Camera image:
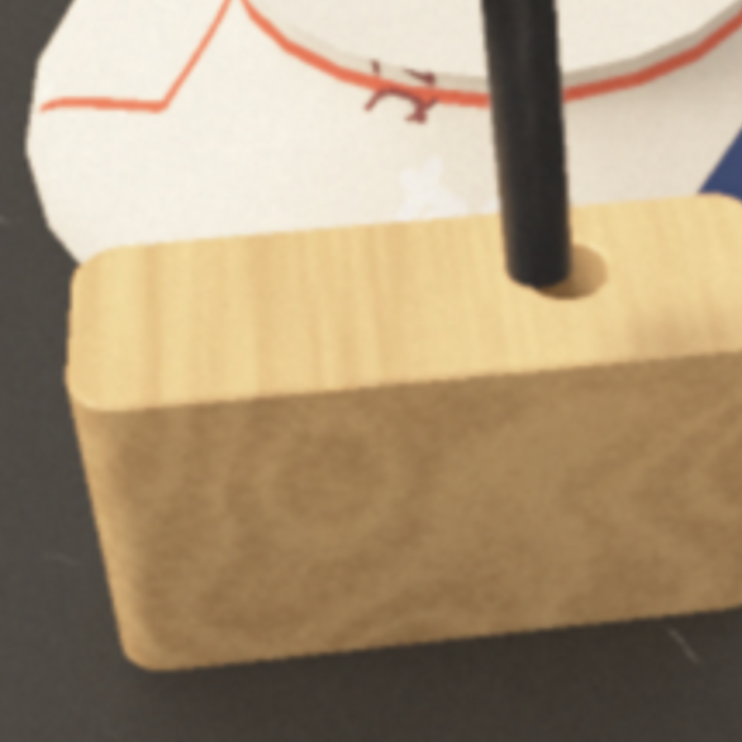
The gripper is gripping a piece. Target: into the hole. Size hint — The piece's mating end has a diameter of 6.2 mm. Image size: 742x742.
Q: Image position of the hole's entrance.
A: [565, 268]
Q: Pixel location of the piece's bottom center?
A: [539, 265]
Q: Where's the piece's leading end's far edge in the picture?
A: [539, 241]
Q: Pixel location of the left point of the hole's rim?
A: [522, 268]
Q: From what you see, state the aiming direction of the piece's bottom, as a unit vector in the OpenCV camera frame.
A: [0.04, 0.76, 0.65]
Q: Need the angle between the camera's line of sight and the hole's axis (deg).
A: 48°
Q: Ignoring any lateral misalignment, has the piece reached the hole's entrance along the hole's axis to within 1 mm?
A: no
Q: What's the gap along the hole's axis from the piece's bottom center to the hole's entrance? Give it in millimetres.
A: 10.7 mm
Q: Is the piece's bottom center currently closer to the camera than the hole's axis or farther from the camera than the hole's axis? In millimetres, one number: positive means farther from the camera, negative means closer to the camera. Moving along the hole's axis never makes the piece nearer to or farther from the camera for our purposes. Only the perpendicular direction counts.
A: -11.4
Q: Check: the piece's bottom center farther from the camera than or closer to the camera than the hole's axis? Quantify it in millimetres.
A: closer, 11.4 mm
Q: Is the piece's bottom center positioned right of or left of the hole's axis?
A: left
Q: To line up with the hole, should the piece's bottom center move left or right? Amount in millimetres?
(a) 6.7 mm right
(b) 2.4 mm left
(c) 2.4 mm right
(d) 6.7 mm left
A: c
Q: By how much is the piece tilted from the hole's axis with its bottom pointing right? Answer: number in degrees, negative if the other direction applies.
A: +3
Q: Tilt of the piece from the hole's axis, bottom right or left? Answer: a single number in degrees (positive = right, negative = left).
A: +3
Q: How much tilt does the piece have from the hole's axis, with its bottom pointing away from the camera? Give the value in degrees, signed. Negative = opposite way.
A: +1
